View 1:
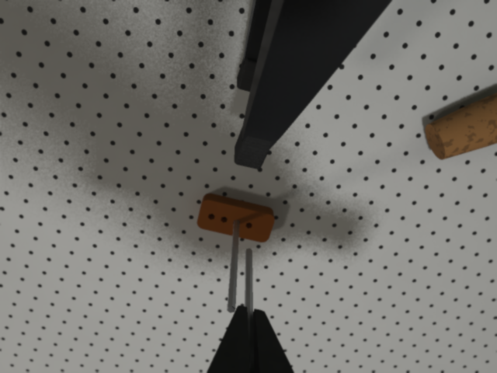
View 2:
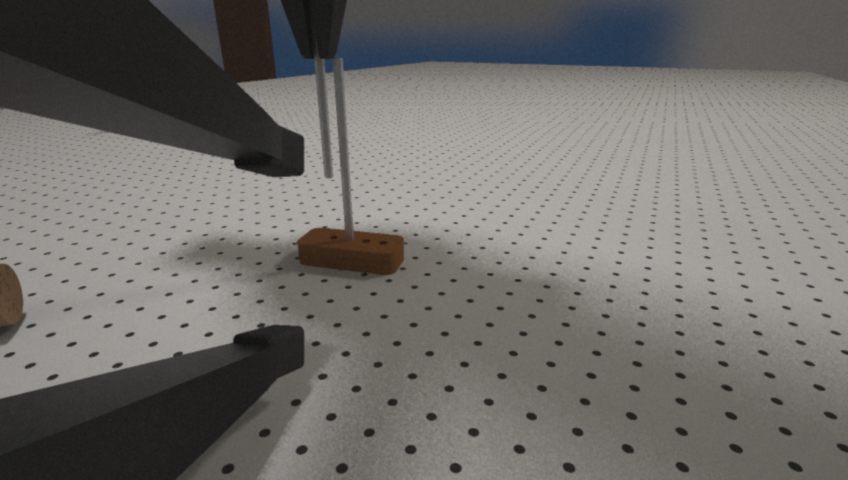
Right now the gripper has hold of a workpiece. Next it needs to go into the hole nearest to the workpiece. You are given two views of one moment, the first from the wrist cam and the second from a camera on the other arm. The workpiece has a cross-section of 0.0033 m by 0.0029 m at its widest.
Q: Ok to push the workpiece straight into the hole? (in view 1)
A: Yes. It's lined up and straight, so slide it straight in.
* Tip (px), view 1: (248, 250)
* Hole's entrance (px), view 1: (249, 225)
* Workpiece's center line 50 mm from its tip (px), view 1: (248, 331)
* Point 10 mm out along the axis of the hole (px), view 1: (249, 235)
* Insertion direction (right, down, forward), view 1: [0.00, -0.39, 0.92]
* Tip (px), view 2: (329, 177)
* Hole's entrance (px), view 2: (333, 237)
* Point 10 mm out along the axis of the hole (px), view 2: (331, 213)
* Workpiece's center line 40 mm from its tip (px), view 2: (319, 61)
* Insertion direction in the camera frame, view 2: [0.00, 0.92, 0.40]
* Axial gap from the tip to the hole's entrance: 24.1 mm
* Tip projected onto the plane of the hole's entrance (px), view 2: (333, 237)
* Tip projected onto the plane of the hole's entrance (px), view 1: (248, 225)

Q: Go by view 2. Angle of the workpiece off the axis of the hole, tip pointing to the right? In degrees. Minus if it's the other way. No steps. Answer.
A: 0.0
